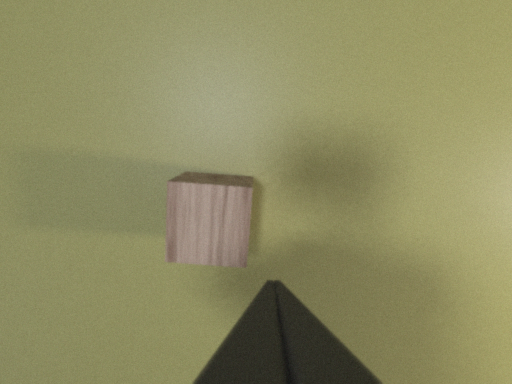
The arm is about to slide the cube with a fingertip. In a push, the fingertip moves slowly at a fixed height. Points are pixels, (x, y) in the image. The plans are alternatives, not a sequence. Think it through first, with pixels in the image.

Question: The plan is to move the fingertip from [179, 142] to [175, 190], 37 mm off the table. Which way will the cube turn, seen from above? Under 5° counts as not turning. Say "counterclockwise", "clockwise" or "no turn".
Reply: Center of mass: [213, 215]
Looking along the push, its line passes 22 mm right of the center of mass.
Pushing on the right turns it counterclockwise.
Answer: counterclockwise

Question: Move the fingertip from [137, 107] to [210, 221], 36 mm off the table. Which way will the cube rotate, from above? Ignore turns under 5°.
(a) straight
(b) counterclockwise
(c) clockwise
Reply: Center of mass: [213, 215]
Looking along the push, its line passes 1 mm right of the center of mass.
The fingertip meets that side 35° from head-on, so it slides along it, and the force ends up right of the center of mass.
That turns it counterclockwise.
Answer: b
